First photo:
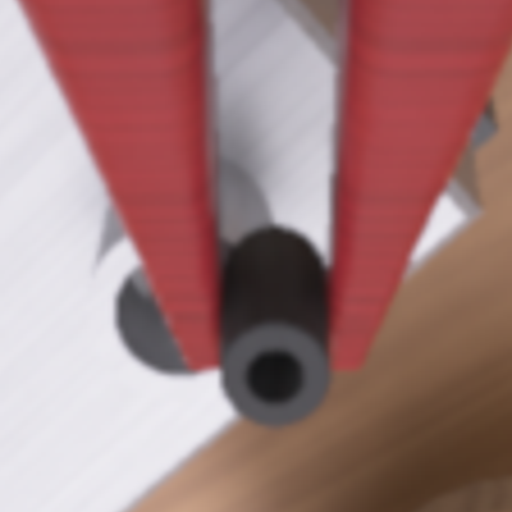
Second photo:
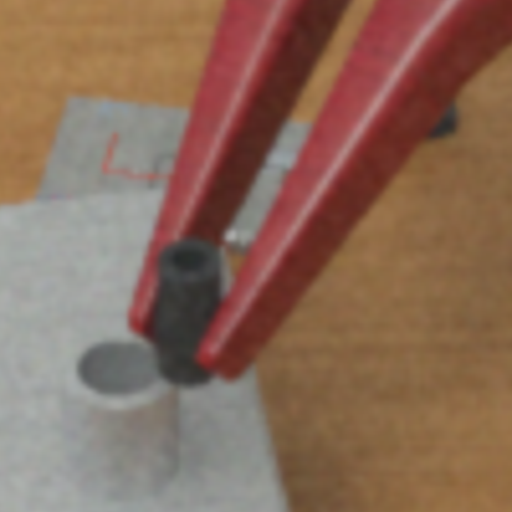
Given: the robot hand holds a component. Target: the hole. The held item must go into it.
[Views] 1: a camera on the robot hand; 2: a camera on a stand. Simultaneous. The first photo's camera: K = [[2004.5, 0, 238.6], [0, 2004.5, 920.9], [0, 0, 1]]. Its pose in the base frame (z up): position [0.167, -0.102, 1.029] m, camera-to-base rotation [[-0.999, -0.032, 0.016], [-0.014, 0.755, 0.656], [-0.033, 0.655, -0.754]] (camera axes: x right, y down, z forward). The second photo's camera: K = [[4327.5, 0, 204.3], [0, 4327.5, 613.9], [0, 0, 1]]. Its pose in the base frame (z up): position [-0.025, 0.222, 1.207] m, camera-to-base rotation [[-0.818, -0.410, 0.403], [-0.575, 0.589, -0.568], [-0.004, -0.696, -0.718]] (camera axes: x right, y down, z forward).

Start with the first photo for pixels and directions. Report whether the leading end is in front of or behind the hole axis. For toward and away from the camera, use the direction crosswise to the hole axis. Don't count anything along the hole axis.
in front
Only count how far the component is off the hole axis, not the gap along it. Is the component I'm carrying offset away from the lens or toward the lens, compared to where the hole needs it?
It's offset toward the lens.
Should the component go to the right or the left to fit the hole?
It should go to the left.
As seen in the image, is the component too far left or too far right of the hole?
Too far right
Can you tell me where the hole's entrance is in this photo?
(178, 315)
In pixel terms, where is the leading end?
(275, 275)
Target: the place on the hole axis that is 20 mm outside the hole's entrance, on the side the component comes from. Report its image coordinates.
(160, 459)
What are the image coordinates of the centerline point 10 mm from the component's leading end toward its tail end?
(274, 341)
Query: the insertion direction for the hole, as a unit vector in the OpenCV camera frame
[0.03, -0.66, 0.75]
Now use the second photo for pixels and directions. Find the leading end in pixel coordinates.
(188, 365)
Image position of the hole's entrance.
(119, 367)
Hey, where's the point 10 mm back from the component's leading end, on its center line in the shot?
(189, 294)
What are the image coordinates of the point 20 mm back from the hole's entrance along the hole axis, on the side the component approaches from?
(115, 221)
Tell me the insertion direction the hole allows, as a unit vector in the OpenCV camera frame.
[0.00, 0.70, 0.72]
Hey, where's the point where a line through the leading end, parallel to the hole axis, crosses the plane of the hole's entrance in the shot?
(188, 373)
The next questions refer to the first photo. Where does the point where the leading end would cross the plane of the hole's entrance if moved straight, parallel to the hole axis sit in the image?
(275, 268)
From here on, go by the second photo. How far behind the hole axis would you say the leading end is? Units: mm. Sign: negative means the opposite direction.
-1.0
